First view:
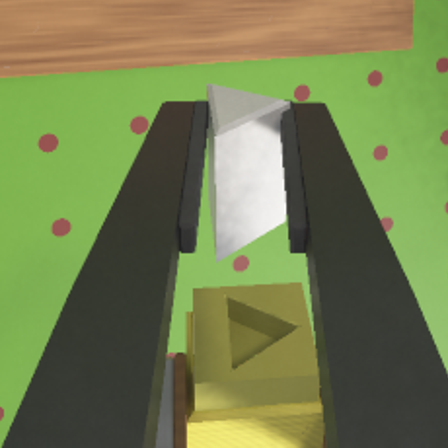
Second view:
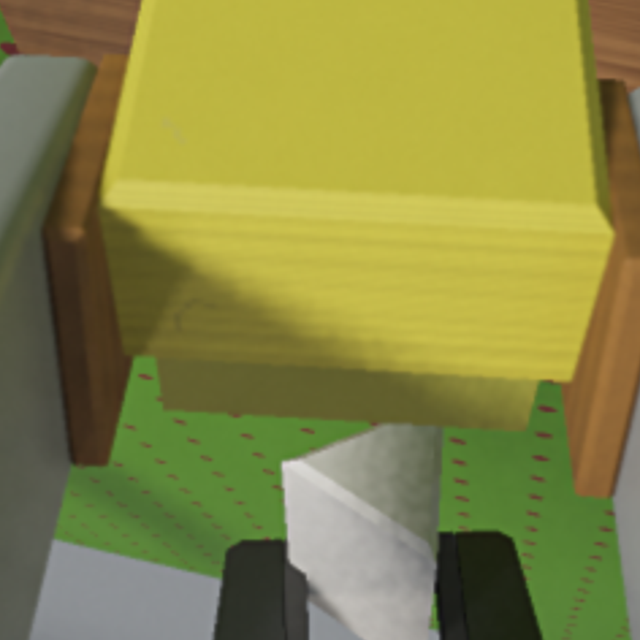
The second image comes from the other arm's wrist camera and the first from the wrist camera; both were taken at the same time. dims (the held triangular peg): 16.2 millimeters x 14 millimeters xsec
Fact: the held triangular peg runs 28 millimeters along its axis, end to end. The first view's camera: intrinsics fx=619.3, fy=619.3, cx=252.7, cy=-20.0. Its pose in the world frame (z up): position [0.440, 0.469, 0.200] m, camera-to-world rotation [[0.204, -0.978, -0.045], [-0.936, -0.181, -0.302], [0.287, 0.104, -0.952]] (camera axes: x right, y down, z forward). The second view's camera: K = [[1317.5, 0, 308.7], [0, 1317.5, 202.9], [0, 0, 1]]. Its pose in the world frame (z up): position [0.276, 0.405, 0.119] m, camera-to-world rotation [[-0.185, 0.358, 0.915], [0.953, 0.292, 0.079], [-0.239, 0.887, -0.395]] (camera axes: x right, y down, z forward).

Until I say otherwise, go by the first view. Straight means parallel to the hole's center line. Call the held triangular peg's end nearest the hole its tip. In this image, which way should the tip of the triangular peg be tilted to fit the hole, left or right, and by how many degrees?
Left, 2 degrees
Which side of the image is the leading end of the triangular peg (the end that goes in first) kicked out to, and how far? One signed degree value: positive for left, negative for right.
-2°
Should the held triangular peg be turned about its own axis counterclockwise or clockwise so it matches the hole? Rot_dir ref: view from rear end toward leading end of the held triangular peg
clockwise
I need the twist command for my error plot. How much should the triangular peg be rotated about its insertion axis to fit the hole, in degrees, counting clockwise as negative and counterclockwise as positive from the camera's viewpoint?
-3°
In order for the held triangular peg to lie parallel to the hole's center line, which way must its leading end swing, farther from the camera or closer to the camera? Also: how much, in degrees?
0 degrees
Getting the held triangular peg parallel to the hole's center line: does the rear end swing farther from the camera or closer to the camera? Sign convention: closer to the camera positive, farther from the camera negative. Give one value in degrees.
0
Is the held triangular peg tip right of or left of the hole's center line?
left
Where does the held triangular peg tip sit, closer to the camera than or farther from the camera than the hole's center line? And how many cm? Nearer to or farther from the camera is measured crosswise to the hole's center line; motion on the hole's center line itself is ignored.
closer, 0.02 cm
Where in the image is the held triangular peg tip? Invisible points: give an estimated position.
[237, 229]
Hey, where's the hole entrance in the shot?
[252, 328]
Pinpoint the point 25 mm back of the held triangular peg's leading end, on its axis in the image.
[237, 117]
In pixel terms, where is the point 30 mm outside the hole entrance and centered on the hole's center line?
[259, 213]
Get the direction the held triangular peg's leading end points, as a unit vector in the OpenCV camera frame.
[-0.01, 0.93, 0.38]
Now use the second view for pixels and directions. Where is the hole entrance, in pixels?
[350, 291]
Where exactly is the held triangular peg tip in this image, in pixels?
[388, 467]
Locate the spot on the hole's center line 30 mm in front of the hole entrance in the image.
[339, 490]
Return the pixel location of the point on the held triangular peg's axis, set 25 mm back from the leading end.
[382, 588]
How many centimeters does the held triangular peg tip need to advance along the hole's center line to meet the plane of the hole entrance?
2.61 cm
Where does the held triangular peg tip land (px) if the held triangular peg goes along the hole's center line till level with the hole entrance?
[407, 290]
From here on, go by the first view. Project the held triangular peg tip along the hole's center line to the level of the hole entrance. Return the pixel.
[232, 328]
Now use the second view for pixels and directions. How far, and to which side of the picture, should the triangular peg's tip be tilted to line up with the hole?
2° to the right
